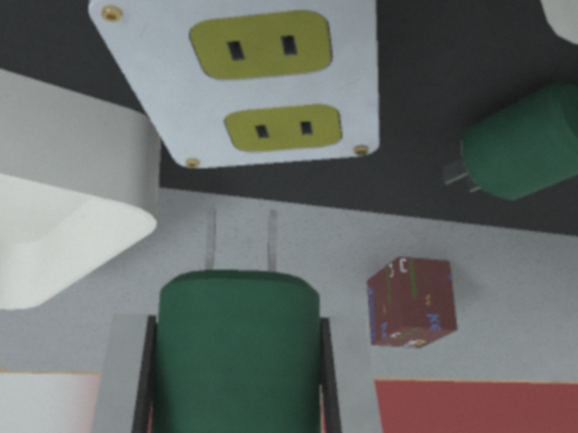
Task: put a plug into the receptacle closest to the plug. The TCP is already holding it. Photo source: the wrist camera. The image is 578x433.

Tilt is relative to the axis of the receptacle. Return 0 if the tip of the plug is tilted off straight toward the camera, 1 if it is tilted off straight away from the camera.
0

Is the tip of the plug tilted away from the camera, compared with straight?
No

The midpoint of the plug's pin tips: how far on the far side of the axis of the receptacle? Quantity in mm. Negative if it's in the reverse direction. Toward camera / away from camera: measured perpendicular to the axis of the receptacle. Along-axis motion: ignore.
-3.0

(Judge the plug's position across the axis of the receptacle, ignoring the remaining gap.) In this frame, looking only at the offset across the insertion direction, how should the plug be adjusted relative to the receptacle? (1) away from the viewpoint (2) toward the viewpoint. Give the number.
1

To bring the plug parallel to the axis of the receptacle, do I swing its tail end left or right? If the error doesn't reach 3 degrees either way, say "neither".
neither

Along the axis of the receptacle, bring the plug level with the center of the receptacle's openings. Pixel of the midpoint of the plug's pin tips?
(243, 40)

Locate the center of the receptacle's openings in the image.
(262, 48)

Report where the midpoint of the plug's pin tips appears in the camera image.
(242, 213)

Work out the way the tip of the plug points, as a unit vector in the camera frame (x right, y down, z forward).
[0.03, -0.93, 0.36]

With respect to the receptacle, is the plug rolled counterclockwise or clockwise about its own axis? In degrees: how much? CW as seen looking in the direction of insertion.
11 degrees clockwise

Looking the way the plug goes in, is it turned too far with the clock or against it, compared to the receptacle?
With it

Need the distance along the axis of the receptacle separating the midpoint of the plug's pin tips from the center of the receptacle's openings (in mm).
43.4
